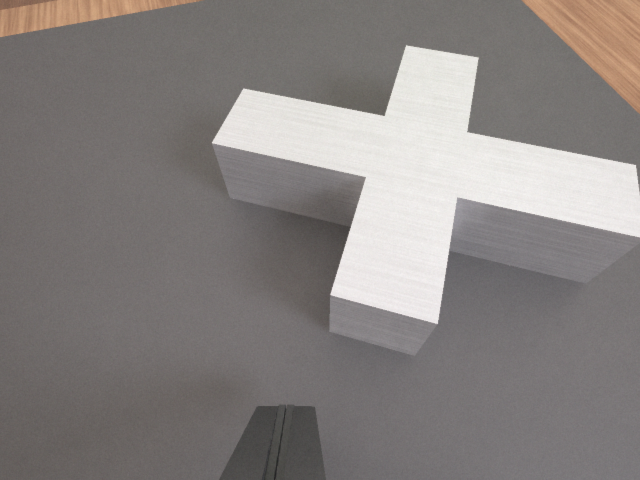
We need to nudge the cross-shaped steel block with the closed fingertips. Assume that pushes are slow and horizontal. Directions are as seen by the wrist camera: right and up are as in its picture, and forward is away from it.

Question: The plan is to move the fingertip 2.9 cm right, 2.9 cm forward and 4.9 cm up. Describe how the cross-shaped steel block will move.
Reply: It slides along with almost no turn.
